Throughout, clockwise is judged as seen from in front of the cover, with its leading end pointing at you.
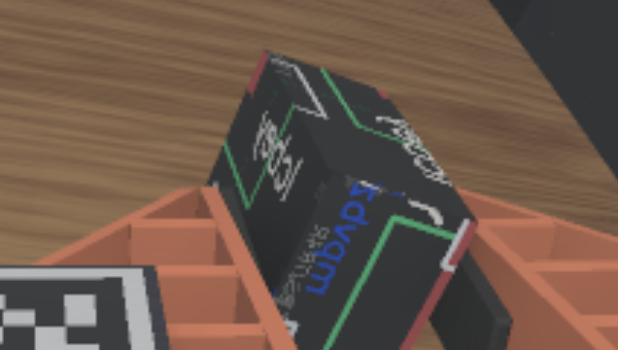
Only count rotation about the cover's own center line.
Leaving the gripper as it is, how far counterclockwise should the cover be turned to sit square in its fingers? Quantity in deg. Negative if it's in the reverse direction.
-18.2
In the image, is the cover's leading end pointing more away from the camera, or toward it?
away
